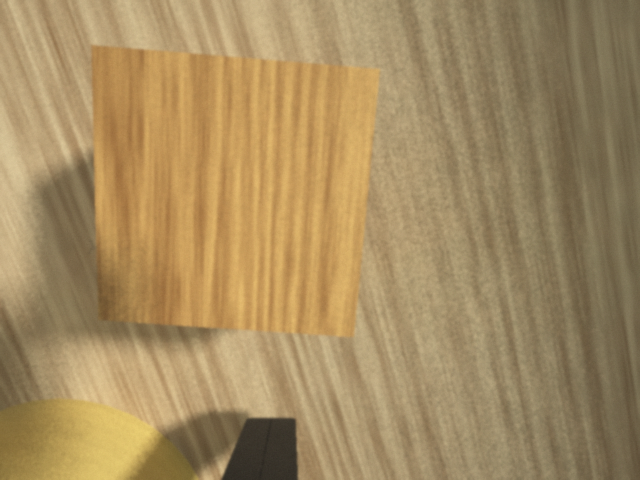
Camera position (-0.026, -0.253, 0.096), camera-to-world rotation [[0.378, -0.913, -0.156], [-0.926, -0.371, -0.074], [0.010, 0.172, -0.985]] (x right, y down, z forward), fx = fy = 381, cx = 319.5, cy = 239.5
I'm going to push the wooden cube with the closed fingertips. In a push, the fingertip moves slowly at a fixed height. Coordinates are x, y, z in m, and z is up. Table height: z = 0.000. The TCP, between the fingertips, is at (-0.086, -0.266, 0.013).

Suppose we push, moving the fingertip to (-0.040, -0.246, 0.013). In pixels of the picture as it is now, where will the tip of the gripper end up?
(261, 224)

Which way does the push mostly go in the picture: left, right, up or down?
up

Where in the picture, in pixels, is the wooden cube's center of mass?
(253, 193)

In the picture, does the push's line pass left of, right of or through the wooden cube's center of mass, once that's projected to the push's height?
Through it

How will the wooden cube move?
It slides along with almost no turn.
